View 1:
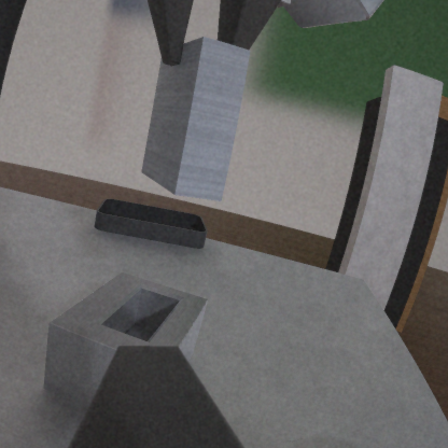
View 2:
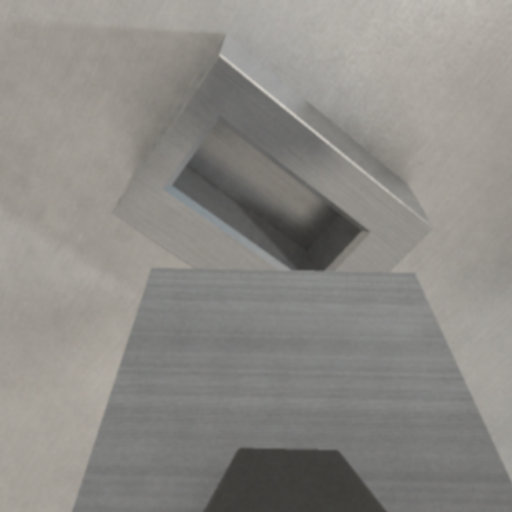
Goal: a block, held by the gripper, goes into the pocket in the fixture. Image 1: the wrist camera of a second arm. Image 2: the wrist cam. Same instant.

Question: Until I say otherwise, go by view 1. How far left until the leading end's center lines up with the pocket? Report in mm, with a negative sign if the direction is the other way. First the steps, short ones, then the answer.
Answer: Leading end at (177, 185), pocket at (144, 308)
Gap along the axis ≈ 72.1 mm
Pushed straight in, it lands at (151, 310)
Its miss has a component of 6.8 px right
Scale that way ≈ 1.77 px/mm
Offset = 6.8 / 1.77 = 3.8 mm
So: 3.8
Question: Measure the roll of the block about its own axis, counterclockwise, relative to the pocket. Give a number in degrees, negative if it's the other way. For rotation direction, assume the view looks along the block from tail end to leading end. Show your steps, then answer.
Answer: Across its leading end, its midline runs from (155, 182) to (197, 188)
Matched to the pocket, that would run from (156, 180) to (198, 190)
So it's rolled about 36° counterclockwise
So: 36
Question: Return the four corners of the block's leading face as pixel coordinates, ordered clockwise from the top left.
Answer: (141, 172), (178, 177), (221, 201), (174, 195)
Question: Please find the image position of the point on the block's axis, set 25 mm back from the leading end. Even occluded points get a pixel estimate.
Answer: (186, 137)
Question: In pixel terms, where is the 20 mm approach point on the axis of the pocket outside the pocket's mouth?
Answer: (151, 276)
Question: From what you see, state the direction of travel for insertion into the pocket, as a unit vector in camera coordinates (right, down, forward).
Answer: [-0.16, 0.94, 0.29]
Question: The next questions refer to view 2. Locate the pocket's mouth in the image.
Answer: (268, 210)
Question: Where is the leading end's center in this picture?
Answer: (280, 315)
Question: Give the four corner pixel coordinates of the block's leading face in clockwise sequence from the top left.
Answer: (151, 267), (414, 272), (398, 359), (158, 354)
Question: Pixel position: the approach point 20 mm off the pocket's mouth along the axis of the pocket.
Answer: (269, 235)
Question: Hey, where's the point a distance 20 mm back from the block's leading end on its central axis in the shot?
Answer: (283, 367)
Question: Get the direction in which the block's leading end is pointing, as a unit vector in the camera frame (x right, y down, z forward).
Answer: [0.02, -0.54, 0.84]
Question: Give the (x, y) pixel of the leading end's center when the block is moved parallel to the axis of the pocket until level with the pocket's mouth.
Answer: (274, 200)
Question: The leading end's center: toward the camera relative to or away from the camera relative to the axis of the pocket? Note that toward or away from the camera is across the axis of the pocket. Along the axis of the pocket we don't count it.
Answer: toward
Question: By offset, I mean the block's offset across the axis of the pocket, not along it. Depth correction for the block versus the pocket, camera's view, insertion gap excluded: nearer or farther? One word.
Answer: farther
